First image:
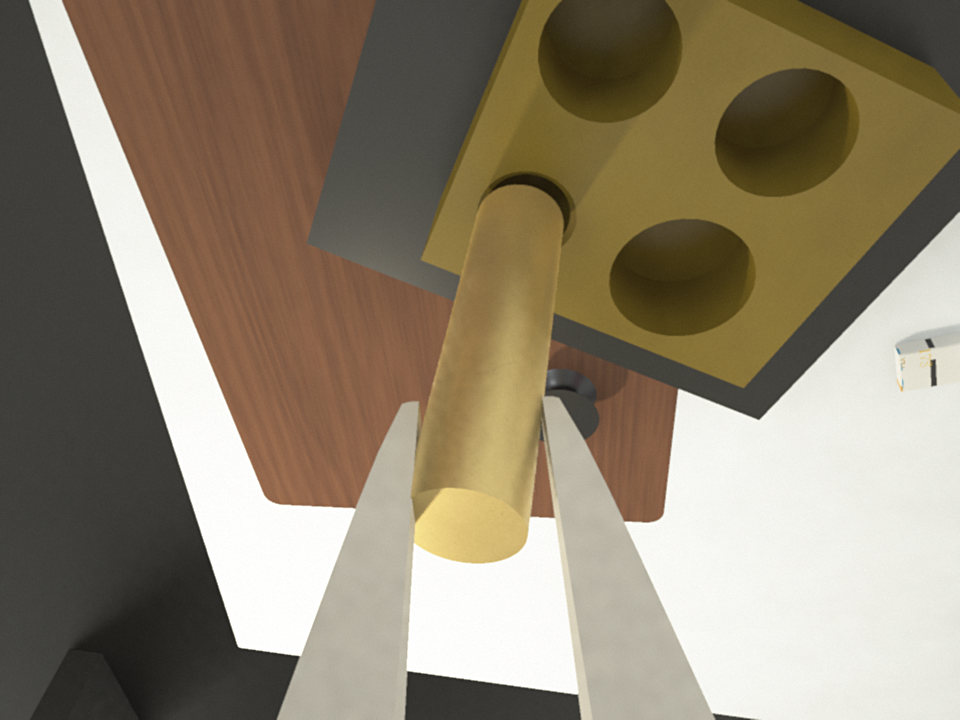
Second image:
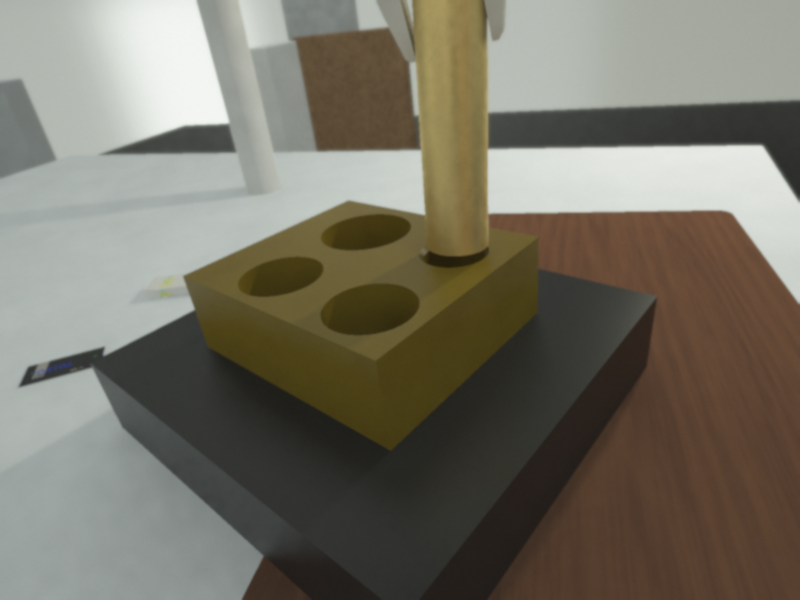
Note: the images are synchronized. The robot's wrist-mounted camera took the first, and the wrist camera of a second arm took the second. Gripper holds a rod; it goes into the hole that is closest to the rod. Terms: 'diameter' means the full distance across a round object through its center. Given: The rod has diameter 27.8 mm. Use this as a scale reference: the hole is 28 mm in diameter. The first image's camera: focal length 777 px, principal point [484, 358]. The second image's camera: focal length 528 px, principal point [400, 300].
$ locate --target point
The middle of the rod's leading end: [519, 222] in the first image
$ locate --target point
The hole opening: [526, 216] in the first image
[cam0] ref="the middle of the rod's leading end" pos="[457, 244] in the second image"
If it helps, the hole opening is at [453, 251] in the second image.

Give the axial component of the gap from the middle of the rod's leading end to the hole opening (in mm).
4 mm

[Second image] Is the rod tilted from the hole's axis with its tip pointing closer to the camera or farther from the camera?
Closer

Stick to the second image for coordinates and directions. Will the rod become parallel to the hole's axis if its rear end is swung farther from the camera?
No

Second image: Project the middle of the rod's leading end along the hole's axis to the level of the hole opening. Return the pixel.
[457, 252]

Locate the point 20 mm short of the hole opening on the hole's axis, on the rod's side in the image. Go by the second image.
[451, 210]

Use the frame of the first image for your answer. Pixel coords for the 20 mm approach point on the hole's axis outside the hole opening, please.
[521, 250]

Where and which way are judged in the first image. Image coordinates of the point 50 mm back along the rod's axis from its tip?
[500, 326]

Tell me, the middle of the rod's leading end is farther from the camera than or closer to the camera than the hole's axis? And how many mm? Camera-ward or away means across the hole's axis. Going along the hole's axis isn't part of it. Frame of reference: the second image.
0 mm

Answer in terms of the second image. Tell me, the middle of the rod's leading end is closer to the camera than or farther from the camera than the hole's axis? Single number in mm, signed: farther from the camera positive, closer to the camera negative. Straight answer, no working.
0

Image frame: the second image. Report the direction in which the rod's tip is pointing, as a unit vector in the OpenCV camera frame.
[0.08, 0.88, 0.46]

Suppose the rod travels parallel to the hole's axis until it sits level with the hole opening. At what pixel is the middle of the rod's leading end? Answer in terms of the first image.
[520, 216]

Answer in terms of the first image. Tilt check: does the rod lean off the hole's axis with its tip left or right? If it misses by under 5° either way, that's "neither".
neither

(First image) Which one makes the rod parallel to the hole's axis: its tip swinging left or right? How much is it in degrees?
Left, 1°
